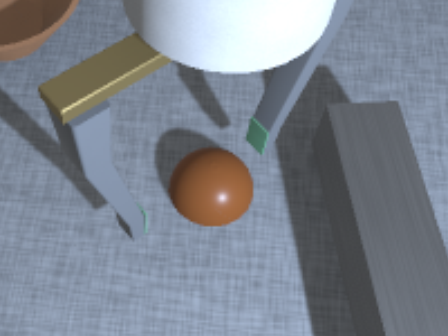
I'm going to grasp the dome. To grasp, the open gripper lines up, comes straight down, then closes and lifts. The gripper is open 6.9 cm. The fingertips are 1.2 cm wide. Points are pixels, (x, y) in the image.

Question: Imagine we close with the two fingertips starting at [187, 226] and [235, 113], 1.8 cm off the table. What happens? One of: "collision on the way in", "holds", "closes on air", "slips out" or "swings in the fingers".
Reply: slips out
